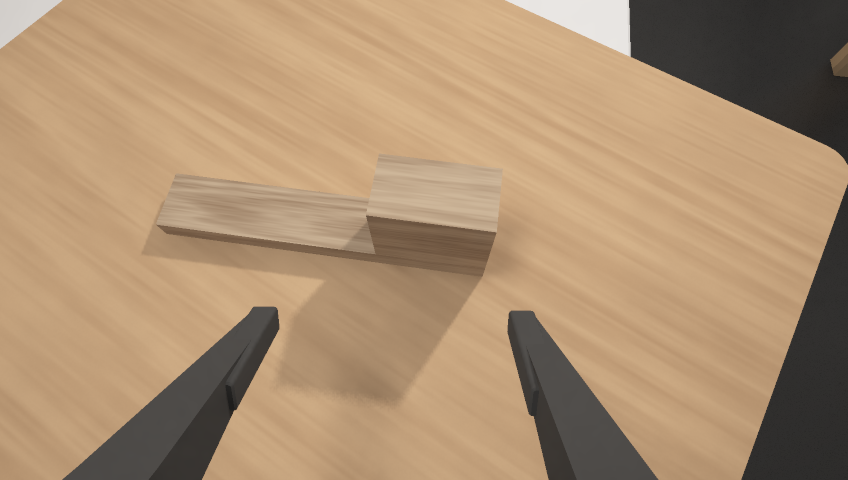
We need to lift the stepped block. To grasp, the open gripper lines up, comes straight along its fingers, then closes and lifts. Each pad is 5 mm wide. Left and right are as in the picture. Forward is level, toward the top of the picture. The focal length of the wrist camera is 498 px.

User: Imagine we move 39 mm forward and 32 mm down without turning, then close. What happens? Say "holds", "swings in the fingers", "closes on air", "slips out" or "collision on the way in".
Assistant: closes on air

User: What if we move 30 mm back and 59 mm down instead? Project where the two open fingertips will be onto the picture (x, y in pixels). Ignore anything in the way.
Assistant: [312, 436] and [489, 439]

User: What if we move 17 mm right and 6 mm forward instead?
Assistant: [339, 298] and [565, 302]
